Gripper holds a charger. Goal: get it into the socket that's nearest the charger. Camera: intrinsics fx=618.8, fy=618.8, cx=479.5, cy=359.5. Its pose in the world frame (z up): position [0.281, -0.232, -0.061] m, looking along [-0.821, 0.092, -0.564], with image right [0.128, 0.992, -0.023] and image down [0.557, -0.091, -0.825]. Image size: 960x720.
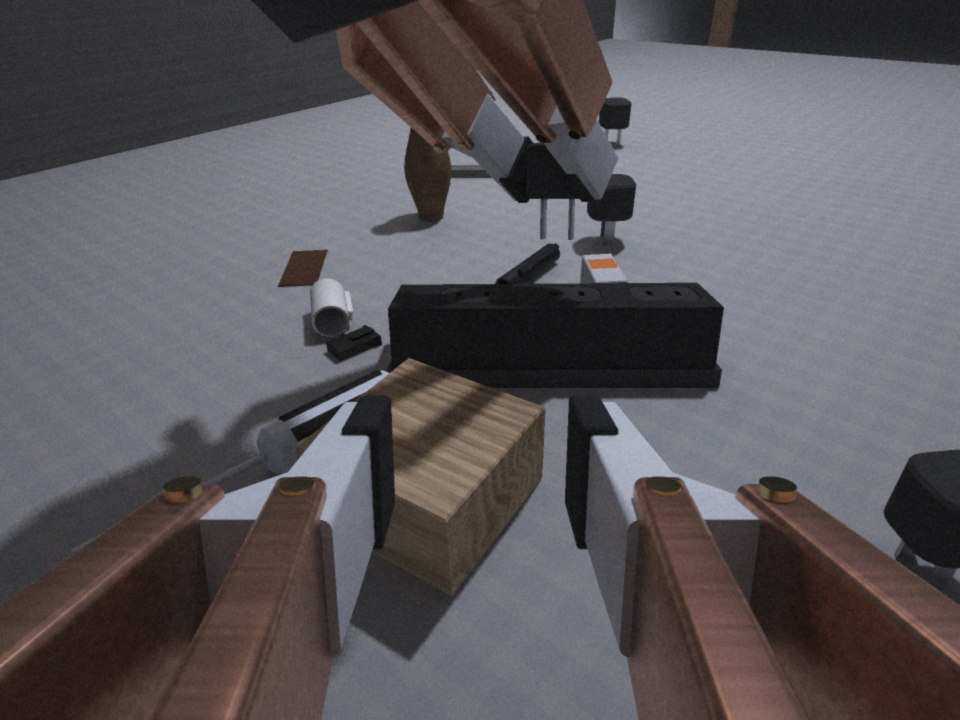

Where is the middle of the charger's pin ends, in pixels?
(556, 239)
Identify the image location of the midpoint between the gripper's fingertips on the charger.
(563, 180)
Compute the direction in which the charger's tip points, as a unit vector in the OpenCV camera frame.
[0.01, 0.97, 0.23]
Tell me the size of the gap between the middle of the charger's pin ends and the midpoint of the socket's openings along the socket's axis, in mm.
24.3
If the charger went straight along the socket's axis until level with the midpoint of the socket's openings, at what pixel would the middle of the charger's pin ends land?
(555, 291)
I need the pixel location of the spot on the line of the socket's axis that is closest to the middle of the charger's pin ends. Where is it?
(569, 241)
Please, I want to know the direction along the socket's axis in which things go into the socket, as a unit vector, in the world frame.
[0.20, -0.03, -0.98]
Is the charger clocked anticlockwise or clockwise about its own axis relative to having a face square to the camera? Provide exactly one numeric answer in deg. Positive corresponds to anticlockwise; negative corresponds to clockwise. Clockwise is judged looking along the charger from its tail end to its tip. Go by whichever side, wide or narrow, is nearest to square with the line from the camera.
-11
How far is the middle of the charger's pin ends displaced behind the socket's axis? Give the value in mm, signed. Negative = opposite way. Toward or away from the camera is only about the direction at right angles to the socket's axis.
3.1
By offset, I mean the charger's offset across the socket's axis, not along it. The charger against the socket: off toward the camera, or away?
away
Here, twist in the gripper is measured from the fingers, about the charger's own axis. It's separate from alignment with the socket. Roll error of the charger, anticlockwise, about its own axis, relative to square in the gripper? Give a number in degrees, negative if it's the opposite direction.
26
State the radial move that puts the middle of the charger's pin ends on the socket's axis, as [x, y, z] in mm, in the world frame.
[4.3, 4.8, 0.7]
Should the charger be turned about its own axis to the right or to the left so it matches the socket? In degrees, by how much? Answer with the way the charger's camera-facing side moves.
16 degrees right
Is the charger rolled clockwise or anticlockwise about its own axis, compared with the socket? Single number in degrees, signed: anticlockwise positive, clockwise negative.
-16
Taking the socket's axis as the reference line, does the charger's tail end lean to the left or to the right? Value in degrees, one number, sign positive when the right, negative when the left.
-1
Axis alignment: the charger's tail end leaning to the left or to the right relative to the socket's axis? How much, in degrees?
1 degree left
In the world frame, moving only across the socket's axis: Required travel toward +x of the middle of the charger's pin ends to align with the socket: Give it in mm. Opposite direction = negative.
4.3
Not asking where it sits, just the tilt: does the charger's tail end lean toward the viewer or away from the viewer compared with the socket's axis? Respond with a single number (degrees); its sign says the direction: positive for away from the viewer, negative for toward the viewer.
9
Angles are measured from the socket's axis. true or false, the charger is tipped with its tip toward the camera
true
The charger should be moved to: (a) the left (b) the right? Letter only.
b
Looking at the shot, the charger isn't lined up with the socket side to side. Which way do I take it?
Right
